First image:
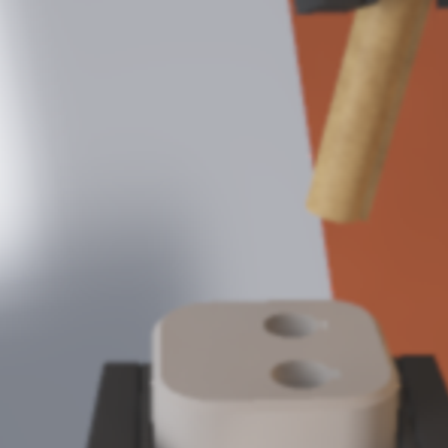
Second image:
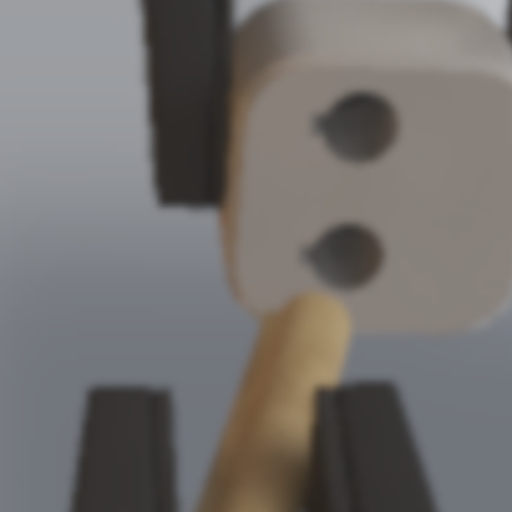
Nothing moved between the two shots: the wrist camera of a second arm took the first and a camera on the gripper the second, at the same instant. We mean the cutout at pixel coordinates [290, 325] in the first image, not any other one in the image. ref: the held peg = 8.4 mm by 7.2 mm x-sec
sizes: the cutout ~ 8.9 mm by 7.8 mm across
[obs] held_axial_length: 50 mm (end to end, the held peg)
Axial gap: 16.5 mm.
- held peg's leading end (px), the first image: (331, 212)
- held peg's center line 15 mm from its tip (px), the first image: (362, 102)
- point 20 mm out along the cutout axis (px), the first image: (293, 187)
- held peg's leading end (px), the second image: (313, 326)
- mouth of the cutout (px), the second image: (347, 257)
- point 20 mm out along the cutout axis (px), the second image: (370, 344)
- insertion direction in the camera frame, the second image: [-0.02, -0.48, 0.88]
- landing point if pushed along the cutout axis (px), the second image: (298, 255)
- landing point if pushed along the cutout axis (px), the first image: (327, 324)
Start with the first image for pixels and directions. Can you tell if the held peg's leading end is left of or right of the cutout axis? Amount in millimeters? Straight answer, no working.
5 mm right
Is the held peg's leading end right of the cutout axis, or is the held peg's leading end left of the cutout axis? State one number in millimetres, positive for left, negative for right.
-5
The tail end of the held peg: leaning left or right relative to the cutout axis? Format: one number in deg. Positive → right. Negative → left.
13
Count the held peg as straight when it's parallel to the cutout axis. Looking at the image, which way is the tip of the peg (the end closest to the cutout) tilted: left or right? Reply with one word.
left
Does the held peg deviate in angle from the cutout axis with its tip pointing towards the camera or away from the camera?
towards
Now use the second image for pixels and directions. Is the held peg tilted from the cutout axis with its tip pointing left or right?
right
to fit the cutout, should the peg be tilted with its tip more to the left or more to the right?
left
